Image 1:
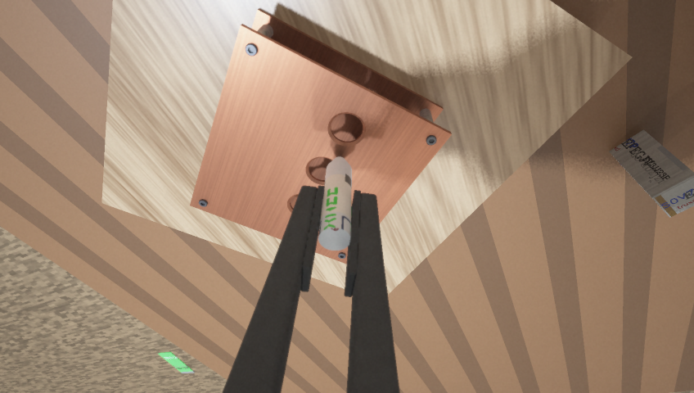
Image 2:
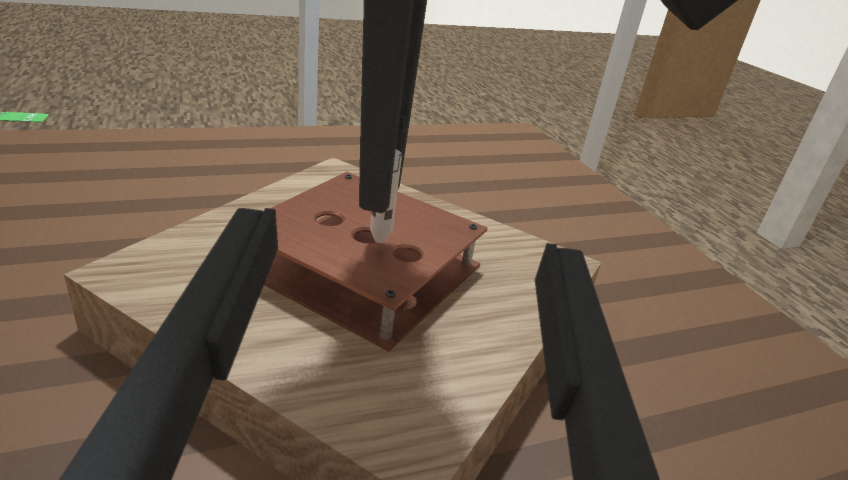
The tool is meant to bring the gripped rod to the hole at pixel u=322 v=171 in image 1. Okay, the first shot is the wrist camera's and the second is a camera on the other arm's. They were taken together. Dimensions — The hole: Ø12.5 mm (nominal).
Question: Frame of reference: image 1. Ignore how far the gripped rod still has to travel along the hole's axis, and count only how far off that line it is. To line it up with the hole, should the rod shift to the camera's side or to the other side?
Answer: the other side

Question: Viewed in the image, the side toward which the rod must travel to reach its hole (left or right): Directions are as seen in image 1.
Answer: Left

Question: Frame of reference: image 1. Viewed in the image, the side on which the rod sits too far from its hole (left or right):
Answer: Right

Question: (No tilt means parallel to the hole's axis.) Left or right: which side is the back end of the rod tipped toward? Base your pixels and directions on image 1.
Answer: Right

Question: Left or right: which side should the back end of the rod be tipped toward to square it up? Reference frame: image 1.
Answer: Left

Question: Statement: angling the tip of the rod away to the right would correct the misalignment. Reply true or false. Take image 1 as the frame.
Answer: true
